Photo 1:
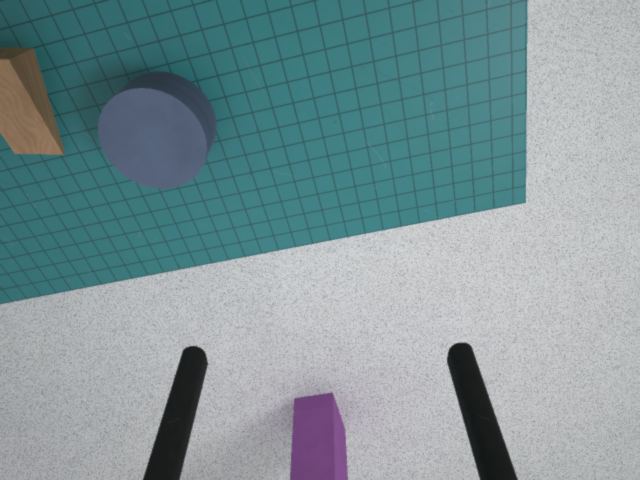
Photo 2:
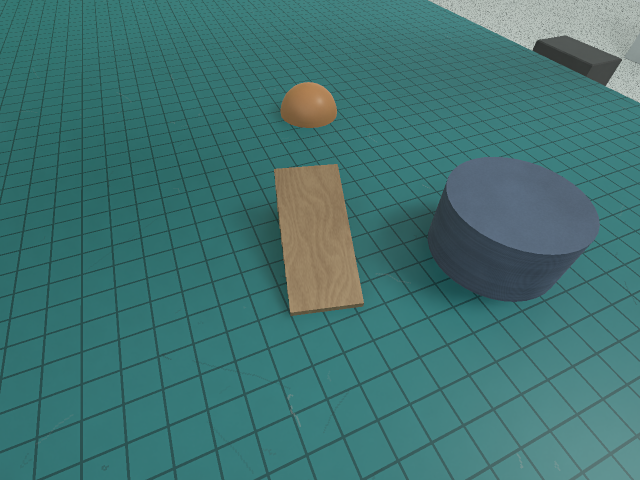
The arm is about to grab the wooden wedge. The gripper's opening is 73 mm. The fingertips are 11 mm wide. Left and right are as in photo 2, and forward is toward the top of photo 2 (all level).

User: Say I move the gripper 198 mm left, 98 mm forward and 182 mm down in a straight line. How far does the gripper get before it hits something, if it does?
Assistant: All the way
